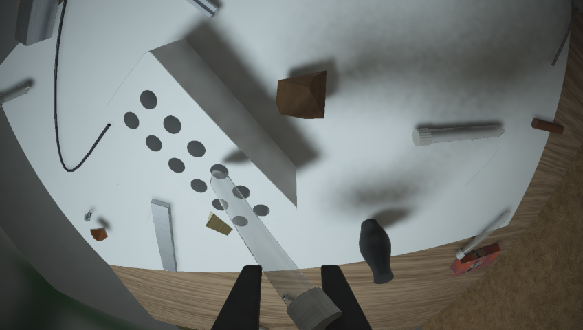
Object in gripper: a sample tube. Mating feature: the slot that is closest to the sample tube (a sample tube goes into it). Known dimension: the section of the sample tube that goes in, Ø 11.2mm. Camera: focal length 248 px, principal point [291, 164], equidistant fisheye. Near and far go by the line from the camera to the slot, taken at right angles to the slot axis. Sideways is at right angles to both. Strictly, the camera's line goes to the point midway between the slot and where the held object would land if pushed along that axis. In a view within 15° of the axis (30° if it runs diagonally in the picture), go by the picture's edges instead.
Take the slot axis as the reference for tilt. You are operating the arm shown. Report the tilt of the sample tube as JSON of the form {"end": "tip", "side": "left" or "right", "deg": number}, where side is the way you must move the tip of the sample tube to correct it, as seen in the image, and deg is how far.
{"end": "tip", "side": "right", "deg": 27}

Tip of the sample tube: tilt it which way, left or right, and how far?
27° to the right

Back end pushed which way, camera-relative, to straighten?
Away from the camera.

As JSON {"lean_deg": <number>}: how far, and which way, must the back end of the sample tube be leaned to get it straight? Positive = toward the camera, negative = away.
{"lean_deg": -19}

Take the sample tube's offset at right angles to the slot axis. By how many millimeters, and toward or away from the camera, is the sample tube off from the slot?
4.8 mm toward the camera.

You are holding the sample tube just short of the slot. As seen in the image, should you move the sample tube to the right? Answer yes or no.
Yes
